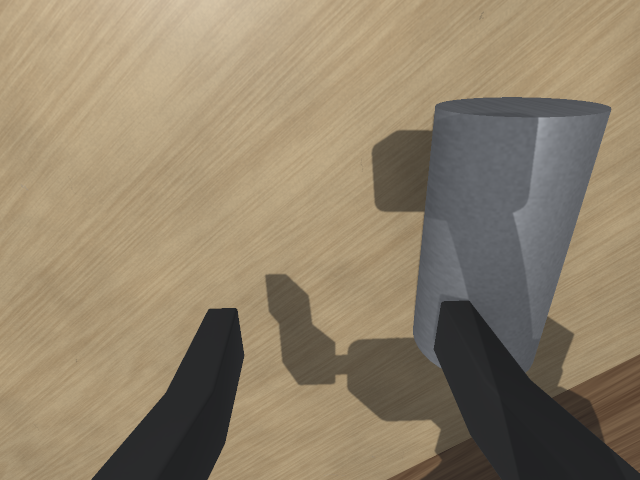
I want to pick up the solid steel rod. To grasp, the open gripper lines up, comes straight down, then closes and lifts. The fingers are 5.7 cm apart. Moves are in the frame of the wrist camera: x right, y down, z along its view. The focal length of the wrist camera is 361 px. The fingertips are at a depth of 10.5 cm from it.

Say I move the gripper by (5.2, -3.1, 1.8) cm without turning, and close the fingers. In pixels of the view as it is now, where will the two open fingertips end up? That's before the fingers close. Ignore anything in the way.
(405, 227) and (572, 222)

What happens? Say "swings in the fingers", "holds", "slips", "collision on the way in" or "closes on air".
holds
